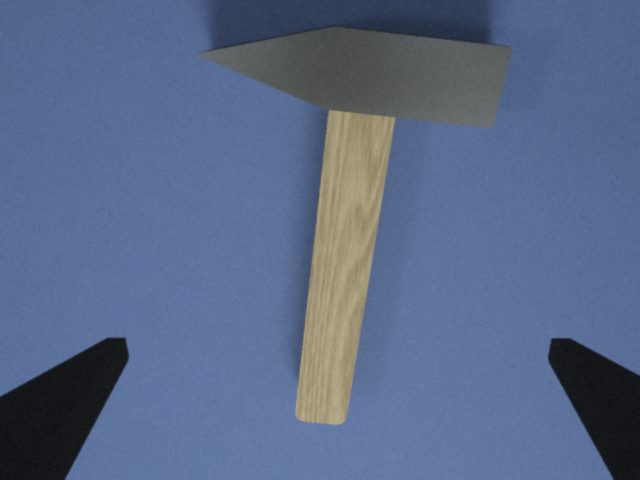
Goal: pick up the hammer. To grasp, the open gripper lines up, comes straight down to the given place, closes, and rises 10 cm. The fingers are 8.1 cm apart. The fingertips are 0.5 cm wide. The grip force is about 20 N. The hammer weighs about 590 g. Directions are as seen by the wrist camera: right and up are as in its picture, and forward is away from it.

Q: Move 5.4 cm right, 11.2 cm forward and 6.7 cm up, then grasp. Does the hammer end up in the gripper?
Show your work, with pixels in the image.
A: Open fingertips: (361, 125) and (563, 123)
Their height above the table: 0.9 cm
Way in: a finger hits the hammer at (363, 137).
Answer: No

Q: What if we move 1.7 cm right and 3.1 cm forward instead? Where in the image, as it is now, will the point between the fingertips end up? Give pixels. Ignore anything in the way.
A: (400, 321)

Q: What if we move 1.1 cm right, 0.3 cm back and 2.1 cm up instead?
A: (397, 238)

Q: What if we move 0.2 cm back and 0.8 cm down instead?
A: (336, 394)

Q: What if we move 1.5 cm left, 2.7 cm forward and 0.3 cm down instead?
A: (271, 338)

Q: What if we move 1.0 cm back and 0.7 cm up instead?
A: (337, 317)

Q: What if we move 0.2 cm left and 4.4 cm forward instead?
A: (325, 314)
